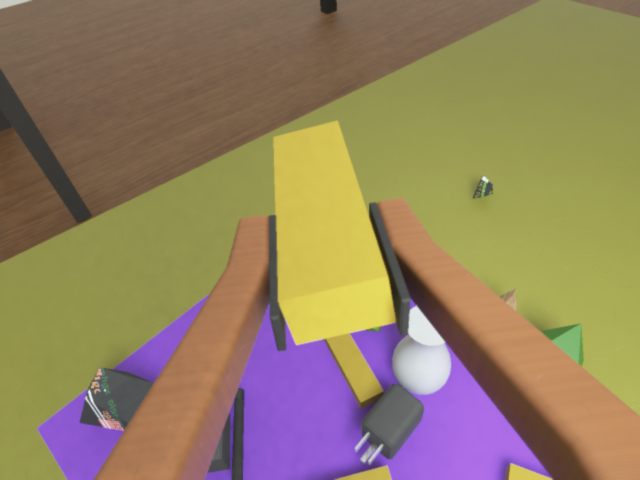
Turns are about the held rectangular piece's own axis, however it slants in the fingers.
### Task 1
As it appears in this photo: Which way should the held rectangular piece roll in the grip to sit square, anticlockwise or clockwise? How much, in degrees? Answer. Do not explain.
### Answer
8° clockwise
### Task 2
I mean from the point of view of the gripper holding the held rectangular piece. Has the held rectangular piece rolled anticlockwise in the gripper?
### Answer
Yes
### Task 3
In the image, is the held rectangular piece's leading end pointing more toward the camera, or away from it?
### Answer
Away
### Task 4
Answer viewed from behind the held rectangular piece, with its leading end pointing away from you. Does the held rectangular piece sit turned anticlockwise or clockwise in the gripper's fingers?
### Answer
Anticlockwise
